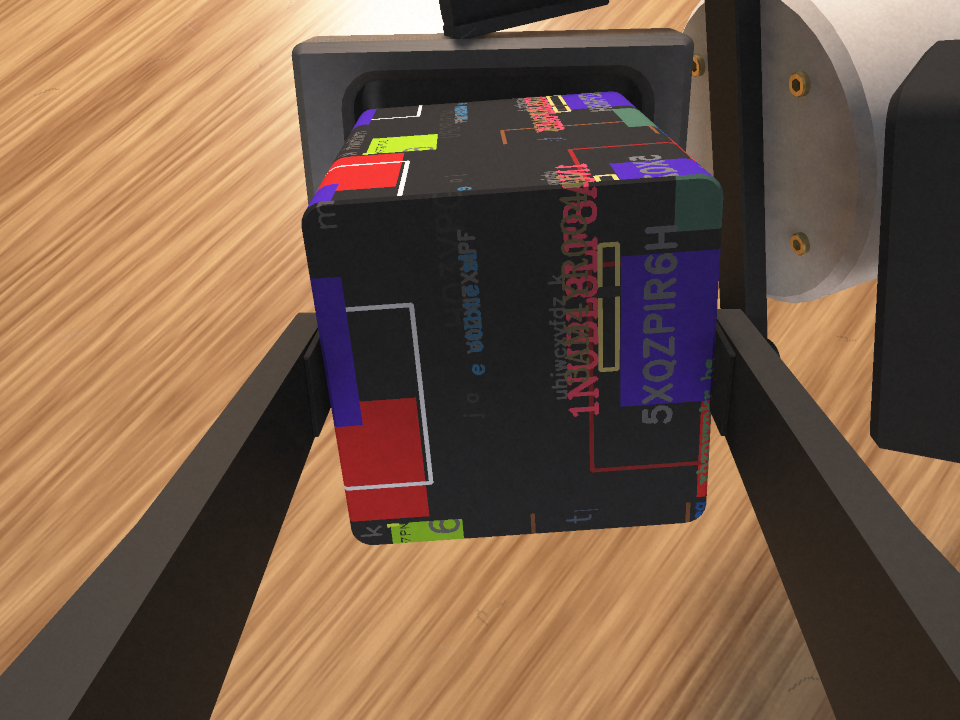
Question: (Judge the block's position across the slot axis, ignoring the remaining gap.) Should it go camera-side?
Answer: Yes.
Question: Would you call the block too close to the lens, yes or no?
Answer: No
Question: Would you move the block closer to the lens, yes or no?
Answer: Yes
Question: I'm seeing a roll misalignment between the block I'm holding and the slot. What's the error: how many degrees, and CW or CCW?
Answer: 3° CCW
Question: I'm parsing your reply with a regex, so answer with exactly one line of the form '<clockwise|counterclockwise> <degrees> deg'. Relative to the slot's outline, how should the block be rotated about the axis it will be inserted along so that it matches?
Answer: clockwise 3 deg
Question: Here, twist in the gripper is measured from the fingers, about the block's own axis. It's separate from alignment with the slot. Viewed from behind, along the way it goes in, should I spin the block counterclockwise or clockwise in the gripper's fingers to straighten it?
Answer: clockwise
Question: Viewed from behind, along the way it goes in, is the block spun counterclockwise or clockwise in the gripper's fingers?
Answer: counterclockwise
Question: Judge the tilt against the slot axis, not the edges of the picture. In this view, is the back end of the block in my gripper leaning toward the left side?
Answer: No
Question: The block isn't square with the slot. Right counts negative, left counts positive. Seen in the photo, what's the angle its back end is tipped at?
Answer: -2°
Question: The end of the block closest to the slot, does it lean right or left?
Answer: It leans left.
